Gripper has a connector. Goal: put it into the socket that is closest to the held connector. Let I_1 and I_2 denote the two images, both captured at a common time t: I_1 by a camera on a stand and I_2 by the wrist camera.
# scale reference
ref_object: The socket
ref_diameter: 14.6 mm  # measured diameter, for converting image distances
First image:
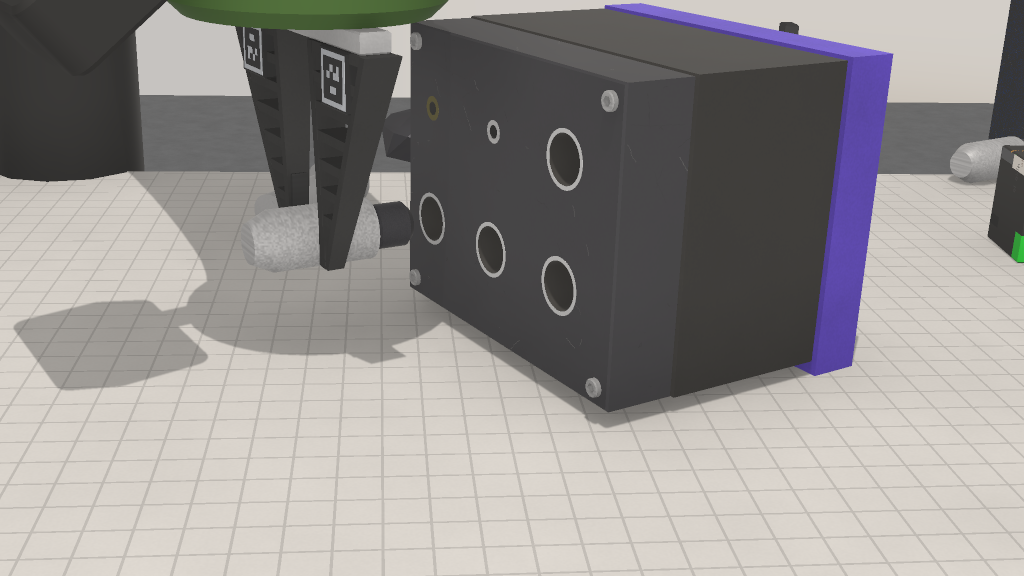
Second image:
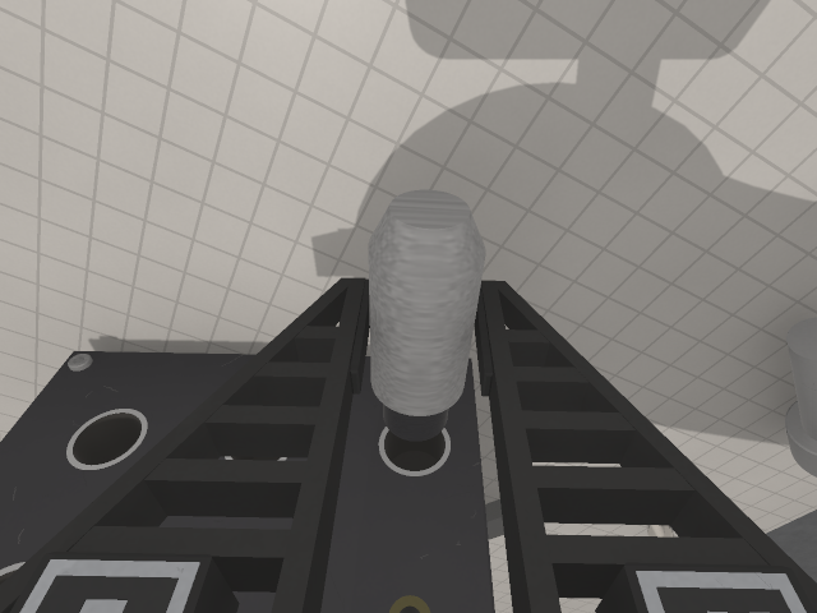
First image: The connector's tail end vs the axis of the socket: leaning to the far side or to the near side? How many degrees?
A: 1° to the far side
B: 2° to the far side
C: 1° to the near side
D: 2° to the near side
B

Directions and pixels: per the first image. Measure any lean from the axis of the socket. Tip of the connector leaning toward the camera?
Yes

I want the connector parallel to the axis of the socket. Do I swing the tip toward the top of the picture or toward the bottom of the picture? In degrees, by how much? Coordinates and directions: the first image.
1° up
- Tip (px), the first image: (407, 222)
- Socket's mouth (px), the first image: (431, 218)
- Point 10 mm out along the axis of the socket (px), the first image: (404, 222)
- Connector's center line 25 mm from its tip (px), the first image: (335, 232)
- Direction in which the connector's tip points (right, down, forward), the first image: [0.86, -0.15, 0.48]
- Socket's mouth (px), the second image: (414, 443)
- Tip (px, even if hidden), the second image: (414, 419)
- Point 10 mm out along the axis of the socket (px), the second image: (414, 417)
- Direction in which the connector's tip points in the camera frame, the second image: [-0.05, 0.78, 0.63]
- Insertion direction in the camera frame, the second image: [-0.01, 0.78, 0.63]
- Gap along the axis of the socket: 9.0 mm
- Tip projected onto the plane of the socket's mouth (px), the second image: (414, 443)
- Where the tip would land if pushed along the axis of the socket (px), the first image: (431, 218)

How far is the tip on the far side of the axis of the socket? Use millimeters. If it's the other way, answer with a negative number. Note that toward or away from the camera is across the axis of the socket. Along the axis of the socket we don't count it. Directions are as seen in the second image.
0.0
